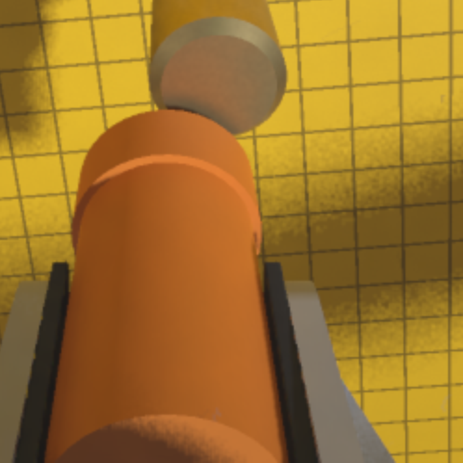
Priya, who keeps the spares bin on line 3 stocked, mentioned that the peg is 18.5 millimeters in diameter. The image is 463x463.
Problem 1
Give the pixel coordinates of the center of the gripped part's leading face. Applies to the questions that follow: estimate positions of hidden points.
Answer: x=166, y=183
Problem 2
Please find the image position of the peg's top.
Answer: x=218, y=86
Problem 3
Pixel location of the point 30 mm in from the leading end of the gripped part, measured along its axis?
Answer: x=166, y=442
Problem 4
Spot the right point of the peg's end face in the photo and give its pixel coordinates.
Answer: x=276, y=84
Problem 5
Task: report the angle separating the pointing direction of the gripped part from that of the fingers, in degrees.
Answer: 0°
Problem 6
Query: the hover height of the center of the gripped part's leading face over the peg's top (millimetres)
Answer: 1 mm
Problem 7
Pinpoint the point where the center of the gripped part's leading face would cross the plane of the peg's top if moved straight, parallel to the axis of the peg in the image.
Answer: x=166, y=177
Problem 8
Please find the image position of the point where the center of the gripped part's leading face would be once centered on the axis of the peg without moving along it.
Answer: x=219, y=92
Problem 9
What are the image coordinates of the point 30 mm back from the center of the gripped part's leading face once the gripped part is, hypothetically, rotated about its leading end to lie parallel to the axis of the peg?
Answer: x=166, y=442
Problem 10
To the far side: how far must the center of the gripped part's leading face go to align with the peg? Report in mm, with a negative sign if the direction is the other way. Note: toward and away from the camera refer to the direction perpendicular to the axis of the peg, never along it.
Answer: -14
